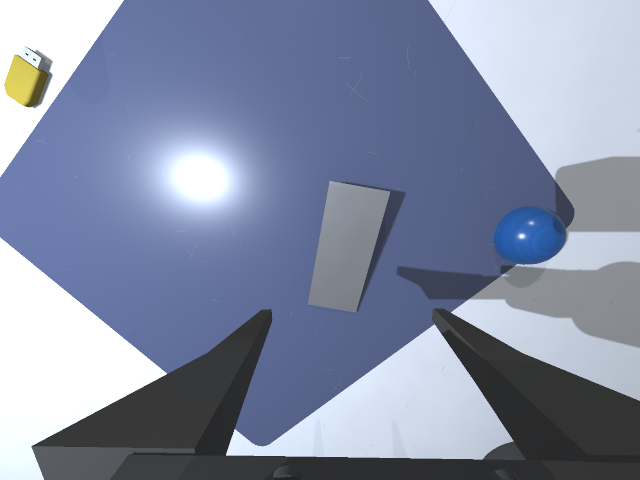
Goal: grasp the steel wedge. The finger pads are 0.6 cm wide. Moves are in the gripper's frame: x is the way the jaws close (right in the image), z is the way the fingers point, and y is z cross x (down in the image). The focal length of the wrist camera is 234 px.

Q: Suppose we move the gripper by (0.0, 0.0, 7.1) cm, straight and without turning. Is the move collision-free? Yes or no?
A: Yes

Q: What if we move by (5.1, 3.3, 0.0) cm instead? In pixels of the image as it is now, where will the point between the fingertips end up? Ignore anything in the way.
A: (459, 376)

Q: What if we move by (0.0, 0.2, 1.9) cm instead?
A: (347, 298)
